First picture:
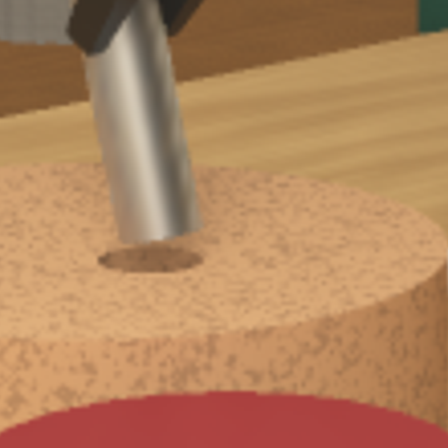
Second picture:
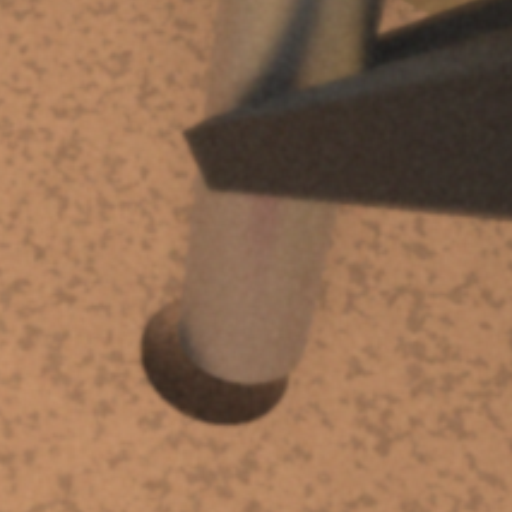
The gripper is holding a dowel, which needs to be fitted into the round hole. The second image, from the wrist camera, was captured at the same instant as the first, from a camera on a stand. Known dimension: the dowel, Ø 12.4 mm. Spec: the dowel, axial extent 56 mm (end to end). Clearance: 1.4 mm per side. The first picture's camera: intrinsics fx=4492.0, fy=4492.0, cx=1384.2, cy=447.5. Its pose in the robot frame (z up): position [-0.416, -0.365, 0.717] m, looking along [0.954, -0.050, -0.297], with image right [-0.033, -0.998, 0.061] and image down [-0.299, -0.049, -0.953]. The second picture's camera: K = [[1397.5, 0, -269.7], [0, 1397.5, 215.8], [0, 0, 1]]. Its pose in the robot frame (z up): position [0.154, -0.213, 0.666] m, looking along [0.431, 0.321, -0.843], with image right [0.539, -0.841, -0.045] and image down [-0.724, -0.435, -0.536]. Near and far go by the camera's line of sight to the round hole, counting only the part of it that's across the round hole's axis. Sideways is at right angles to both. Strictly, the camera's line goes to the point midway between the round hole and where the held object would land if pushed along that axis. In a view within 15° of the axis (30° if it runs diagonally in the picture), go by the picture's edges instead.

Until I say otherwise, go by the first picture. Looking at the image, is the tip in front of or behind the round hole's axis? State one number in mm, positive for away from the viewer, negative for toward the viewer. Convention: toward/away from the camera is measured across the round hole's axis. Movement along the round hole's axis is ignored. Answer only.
2
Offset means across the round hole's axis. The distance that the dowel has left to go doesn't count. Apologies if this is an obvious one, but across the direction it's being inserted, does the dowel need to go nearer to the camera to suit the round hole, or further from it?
nearer
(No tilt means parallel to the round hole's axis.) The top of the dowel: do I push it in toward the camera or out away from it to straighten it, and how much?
In toward the camera, 9 degrees
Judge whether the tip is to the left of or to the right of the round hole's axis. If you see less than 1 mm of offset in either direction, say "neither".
Right
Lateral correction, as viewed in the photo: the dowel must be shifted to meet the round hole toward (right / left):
Left
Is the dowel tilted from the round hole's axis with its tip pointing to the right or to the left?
Right
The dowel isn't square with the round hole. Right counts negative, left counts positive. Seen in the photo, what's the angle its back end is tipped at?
10°
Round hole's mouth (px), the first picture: [150, 260]
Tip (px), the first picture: [161, 234]
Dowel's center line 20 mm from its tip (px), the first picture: [135, 101]
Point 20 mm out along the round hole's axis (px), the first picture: [147, 128]
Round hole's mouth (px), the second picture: [214, 358]
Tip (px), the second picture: [241, 334]
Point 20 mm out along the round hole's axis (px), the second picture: [268, 260]
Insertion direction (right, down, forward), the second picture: [0.04, 0.54, 0.84]
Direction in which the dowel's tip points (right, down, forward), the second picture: [0.15, 0.68, 0.71]
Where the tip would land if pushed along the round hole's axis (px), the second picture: [232, 349]
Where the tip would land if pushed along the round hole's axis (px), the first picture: [161, 257]
